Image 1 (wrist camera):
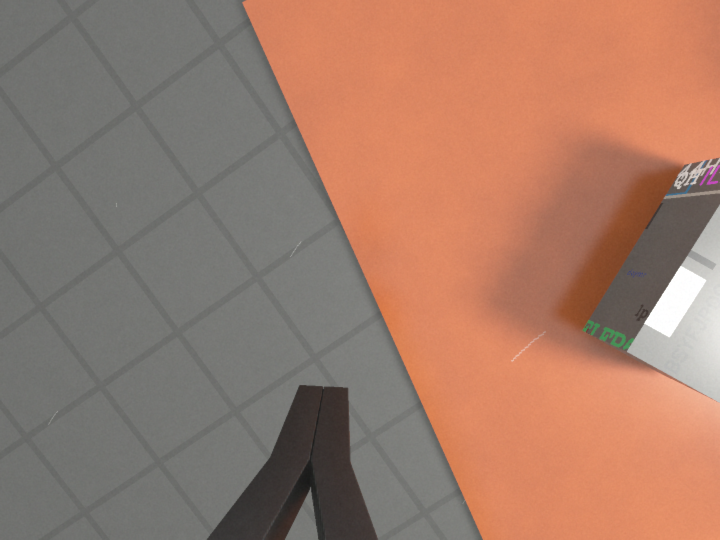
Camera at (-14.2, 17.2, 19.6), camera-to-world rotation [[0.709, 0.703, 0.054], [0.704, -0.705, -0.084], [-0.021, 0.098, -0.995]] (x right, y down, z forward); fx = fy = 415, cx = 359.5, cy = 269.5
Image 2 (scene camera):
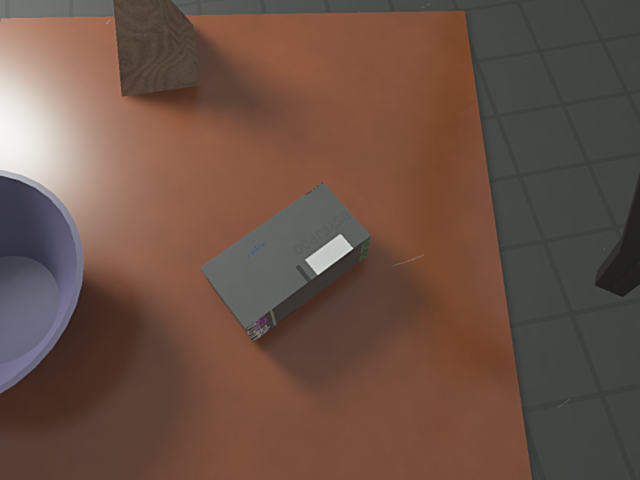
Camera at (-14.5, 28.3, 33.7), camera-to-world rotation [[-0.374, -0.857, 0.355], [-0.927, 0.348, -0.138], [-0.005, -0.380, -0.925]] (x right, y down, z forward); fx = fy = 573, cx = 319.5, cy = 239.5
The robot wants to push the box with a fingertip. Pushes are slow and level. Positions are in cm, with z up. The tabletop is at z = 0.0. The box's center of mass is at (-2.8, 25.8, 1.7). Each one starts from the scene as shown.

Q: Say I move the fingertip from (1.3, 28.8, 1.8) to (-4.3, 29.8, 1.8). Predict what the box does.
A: It slides, and turns counterclockwise by about 30° (seen from above).

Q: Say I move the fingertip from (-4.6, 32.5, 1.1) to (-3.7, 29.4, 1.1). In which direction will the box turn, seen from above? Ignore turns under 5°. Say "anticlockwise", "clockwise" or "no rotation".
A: no rotation

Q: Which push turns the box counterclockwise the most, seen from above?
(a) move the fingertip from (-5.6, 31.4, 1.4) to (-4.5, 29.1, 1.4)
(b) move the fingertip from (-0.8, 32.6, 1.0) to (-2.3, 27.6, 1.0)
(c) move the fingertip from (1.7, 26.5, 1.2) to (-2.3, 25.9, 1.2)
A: (b)

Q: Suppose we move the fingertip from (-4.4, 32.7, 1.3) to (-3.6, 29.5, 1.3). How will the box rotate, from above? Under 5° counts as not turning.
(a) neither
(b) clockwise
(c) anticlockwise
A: a

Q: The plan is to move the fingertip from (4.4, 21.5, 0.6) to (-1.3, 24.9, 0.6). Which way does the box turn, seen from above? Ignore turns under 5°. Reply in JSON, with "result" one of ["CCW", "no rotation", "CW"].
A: {"result": "CW"}

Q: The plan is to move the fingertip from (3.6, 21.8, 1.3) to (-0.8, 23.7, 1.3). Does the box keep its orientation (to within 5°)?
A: No.

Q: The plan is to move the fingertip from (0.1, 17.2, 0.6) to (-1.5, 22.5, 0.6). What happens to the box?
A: It slides along with almost no turn.

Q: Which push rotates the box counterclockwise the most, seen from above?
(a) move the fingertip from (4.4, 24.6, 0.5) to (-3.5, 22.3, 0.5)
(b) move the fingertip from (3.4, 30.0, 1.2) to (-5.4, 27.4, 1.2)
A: (b)

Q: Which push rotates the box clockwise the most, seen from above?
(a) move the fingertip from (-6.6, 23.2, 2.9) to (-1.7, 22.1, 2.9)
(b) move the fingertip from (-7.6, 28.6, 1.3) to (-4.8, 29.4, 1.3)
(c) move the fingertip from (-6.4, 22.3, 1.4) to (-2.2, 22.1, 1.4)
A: (b)
